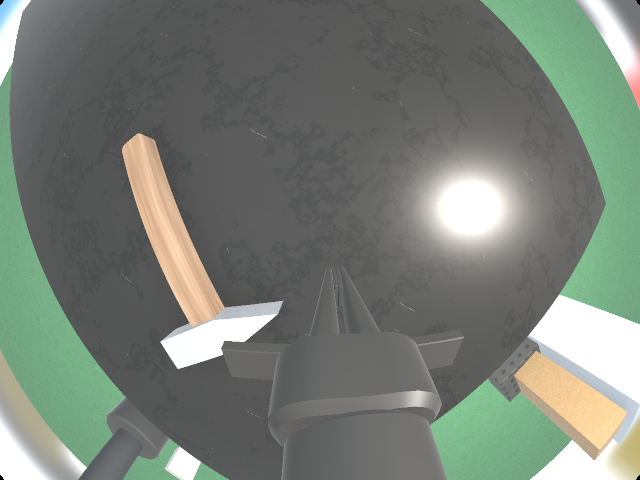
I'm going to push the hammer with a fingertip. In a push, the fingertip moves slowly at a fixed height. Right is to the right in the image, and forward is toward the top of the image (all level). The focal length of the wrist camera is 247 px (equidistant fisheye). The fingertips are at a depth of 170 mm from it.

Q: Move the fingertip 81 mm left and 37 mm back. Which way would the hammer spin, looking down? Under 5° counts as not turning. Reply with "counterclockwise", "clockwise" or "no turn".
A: clockwise

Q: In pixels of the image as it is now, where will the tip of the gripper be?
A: (227, 321)
